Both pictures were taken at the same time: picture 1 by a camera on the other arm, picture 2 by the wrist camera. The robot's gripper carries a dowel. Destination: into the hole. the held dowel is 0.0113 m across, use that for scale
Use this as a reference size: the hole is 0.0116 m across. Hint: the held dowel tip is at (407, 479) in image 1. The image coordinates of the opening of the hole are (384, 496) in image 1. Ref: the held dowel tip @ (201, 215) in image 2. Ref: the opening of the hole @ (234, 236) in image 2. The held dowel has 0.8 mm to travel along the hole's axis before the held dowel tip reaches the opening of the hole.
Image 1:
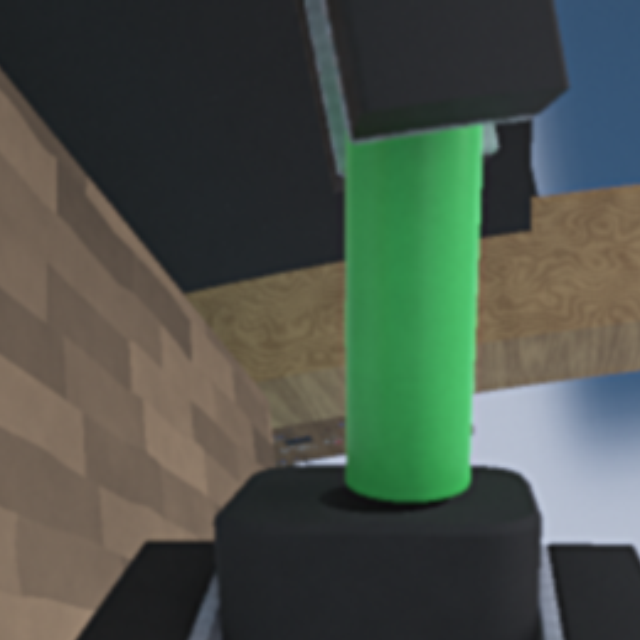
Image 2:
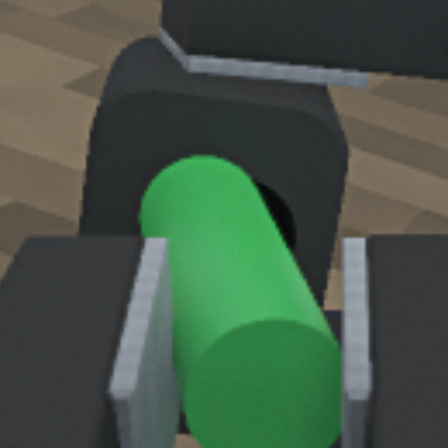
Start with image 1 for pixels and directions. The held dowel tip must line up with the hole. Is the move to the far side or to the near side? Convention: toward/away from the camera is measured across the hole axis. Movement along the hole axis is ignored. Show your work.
Image 1: tip at (407, 479), hole at (384, 496)
Image 2: tip at (201, 215), hole at (234, 236)
Let g be the gap along the axis, d the offset away from image 1's camera, and s the offset to the right in image 1
s ≈ 2.1 mm
In image 1 it looks 1.6 mm out along the axis: 0.97 g + 0.24 d = 1.6
In image 2 it looks -3.0 mm across the axis (right is positive): -0.99 d + 0.14 s = -3.0
Solving: g = 0.8 mm, d = 3.3 mm
So: near side
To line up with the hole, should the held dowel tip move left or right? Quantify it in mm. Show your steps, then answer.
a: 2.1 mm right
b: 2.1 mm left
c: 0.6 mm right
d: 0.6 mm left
Tip at (407, 479), hole at (384, 496)
Gap along the axis ≈ 0.8 mm
Pushed straight in, it lands at (407, 488)
Its miss has a component of 23.5 px right
Scale that way ≈ 11.12 px/mm
Offset = 23.5 / 11.12 = 2.1 mm
So: b
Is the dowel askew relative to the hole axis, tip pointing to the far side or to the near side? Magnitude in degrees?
far side, 7 deg
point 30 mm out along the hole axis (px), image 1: (382, 152)
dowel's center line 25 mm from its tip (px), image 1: (412, 202)
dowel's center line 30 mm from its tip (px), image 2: (248, 342)
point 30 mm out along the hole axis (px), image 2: (242, 370)
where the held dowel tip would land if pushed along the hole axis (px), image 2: (201, 212)
